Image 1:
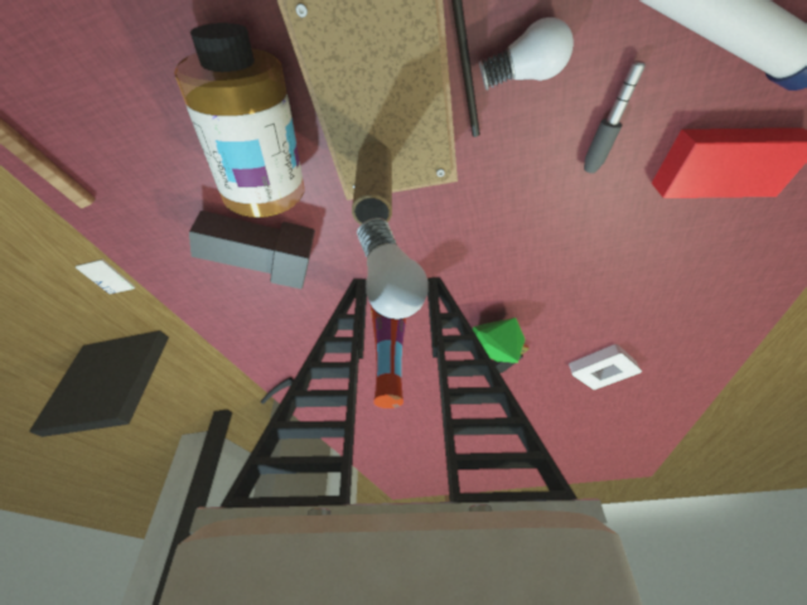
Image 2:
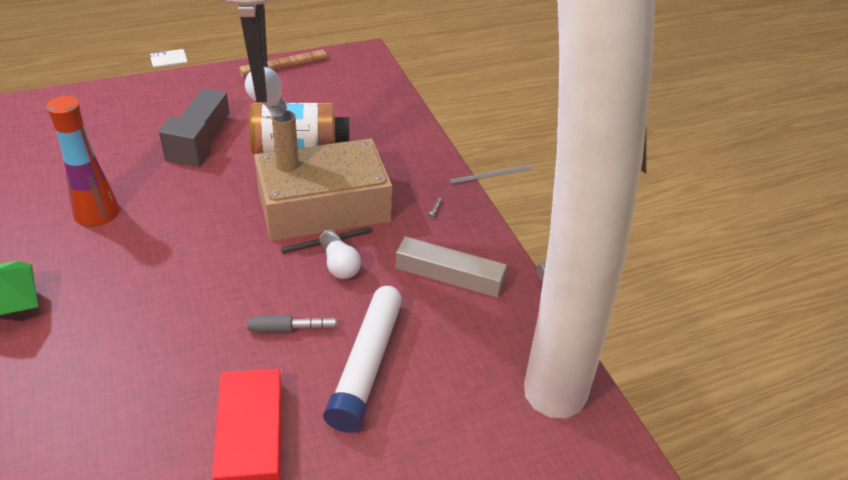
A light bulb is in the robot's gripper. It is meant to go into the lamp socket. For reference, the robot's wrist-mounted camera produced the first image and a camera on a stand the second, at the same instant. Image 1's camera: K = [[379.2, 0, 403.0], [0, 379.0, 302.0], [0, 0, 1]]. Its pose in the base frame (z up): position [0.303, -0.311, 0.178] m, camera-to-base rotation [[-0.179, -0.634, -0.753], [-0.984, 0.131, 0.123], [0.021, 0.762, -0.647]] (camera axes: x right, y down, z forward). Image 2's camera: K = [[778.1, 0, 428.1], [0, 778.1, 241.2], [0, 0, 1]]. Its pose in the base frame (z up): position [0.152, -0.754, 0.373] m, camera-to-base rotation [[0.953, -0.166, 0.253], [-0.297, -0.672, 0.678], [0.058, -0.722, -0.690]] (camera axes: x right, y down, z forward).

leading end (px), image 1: [372, 228]
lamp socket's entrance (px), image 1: [371, 212]
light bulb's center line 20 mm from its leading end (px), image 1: [388, 267]
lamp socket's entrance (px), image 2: [283, 116]
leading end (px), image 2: [277, 109]
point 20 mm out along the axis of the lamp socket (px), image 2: [281, 92]
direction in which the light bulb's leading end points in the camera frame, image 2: [0.16, 0.40, 0.90]
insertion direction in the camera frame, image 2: [-0.06, 0.72, 0.69]
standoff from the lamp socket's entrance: 6.0 mm
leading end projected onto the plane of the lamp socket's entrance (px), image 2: [278, 116]
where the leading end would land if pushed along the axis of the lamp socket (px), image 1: [372, 219]
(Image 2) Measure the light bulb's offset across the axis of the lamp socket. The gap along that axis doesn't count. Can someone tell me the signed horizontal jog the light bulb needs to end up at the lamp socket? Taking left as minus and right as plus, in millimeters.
+3.5 mm
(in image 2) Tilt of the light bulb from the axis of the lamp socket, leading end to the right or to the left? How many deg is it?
16° right
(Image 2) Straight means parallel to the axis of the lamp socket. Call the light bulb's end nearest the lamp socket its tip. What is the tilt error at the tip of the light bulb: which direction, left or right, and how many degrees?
Right, 16°
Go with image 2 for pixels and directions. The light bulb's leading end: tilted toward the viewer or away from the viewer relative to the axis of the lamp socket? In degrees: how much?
20° away
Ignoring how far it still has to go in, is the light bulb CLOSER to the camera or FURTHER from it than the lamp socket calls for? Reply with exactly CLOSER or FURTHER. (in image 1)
FURTHER
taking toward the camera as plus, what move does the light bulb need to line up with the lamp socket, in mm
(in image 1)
+3.5 mm
